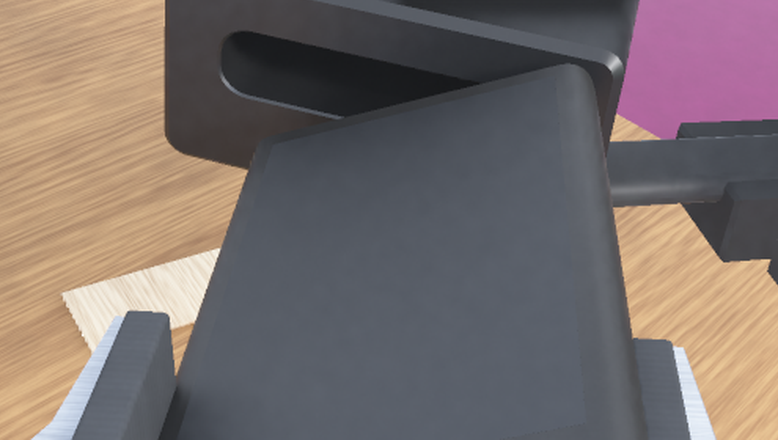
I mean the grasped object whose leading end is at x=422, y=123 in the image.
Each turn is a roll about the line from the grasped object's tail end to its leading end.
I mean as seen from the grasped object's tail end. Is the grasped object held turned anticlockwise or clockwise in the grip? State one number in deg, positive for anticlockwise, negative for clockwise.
19

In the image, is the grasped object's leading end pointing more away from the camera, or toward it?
away
